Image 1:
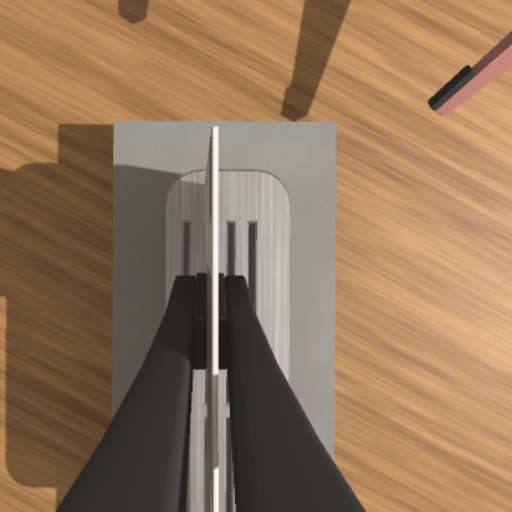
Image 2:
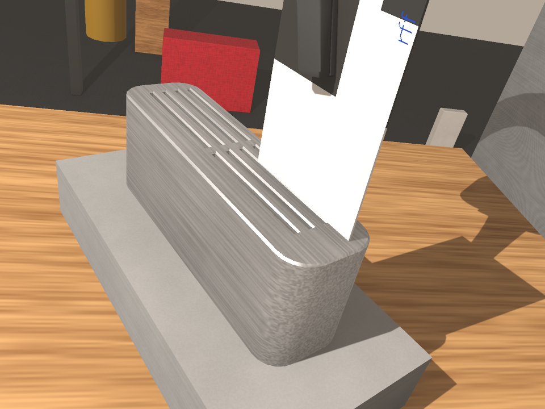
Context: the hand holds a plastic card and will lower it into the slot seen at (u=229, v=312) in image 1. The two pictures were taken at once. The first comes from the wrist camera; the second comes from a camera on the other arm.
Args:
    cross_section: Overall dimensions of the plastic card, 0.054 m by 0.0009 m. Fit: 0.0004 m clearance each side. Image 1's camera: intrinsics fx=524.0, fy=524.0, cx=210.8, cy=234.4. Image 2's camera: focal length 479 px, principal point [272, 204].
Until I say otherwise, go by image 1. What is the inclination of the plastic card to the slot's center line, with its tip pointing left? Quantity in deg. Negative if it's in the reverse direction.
1

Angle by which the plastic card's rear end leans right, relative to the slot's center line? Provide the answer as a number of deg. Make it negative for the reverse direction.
1

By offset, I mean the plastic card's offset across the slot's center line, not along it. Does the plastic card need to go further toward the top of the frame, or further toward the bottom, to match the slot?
Further toward the bottom

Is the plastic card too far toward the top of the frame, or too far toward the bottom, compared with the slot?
Too far toward the top

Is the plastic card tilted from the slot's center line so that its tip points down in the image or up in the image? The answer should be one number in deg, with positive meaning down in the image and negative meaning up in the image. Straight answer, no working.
0

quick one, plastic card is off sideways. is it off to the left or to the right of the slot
to the left

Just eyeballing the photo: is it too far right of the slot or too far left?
It's too far left.

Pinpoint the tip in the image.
[205, 273]

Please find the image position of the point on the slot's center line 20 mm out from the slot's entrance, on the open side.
[232, 324]

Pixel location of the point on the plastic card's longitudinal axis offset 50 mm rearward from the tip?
[209, 291]

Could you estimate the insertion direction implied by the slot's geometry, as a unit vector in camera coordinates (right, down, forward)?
[0.00, 0.00, 1.00]

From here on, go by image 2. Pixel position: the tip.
[299, 197]

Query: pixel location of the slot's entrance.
[265, 184]

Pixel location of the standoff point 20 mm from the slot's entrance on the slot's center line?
[274, 137]

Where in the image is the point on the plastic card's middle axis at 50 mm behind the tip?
[330, 66]

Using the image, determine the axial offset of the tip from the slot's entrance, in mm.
0.2 mm

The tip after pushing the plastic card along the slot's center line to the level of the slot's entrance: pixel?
[299, 198]

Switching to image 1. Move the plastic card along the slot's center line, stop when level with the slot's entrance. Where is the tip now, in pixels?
[205, 273]

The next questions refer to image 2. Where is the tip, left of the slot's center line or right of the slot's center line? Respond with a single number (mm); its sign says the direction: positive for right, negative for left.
13.6
